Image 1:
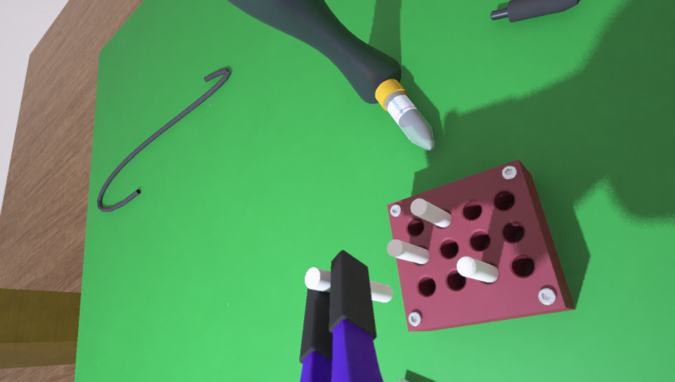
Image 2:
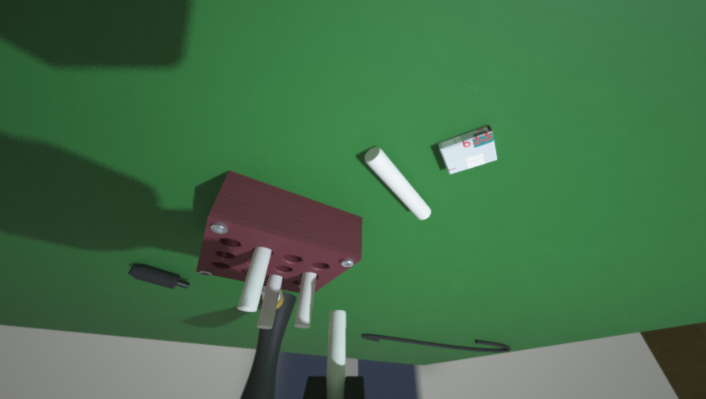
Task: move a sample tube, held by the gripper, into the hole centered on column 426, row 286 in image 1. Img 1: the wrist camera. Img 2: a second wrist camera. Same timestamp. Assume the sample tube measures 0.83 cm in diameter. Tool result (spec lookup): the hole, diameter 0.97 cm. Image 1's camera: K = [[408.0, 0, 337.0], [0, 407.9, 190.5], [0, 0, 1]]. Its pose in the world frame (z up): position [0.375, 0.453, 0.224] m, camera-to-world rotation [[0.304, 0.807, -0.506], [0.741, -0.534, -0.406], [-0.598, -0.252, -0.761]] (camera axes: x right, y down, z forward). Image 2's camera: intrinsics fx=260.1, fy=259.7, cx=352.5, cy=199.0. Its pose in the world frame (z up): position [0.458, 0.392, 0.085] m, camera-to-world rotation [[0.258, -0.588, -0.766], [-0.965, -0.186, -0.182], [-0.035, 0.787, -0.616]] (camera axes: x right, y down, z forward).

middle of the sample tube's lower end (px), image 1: [386, 293]
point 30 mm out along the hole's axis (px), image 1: [397, 281]
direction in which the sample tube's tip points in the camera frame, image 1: [0.67, 0.30, 0.68]
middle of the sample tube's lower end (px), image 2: [337, 311]
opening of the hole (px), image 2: [320, 266]
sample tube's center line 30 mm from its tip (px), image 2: [335, 384]
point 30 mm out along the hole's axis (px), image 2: [313, 325]
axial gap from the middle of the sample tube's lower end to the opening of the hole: 22.2 mm
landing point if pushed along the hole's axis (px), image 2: [340, 269]
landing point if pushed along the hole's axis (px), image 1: [408, 296]
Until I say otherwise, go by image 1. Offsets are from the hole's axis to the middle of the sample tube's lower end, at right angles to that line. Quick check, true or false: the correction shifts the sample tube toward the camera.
True
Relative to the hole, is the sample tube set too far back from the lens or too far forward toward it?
Too far back from the lens, 9.5 mm.
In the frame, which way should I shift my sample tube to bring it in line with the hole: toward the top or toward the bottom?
top
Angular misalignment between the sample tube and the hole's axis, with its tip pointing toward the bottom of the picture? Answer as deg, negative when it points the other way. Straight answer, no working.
2.8
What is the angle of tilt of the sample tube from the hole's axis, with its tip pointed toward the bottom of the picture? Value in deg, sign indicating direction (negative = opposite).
2.8
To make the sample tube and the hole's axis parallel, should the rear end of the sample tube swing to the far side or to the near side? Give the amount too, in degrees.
near side, 6.0 degrees
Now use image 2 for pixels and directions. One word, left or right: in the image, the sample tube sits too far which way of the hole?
right
